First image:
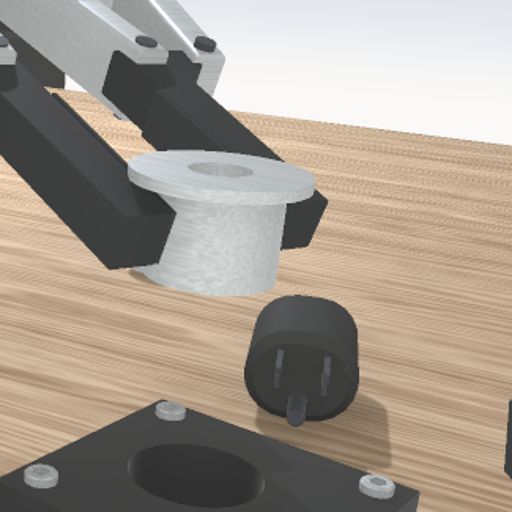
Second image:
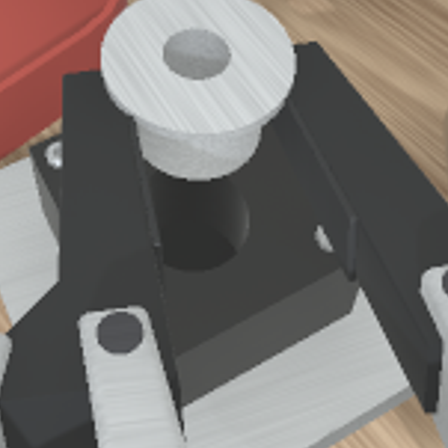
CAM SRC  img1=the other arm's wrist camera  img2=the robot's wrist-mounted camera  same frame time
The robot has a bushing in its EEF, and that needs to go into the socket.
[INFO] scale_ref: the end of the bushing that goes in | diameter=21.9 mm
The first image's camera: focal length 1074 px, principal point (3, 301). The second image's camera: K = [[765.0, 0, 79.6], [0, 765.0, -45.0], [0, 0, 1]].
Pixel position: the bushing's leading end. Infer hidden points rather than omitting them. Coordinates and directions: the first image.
(208, 274)

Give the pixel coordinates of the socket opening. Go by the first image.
(195, 473)

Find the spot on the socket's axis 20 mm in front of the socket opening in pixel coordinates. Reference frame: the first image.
(208, 366)

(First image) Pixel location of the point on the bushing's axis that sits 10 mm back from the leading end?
(215, 215)

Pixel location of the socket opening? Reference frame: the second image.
(189, 214)

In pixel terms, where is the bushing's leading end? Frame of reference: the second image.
(194, 122)

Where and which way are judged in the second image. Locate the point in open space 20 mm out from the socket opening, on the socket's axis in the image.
(190, 159)

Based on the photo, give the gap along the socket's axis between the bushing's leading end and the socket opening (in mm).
35.5

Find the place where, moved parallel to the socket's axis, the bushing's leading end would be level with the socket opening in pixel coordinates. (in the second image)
(192, 226)

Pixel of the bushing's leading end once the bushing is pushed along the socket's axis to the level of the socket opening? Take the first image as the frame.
(185, 467)

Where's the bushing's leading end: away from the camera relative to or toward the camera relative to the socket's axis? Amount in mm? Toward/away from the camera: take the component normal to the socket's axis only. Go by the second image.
2.6 mm toward

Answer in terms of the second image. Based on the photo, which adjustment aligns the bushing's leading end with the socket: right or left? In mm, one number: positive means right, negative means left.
-0.5

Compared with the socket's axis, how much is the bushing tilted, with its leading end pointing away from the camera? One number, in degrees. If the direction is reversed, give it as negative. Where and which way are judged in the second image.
-1

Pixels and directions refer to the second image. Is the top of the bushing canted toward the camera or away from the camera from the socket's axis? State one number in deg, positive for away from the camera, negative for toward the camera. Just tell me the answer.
1
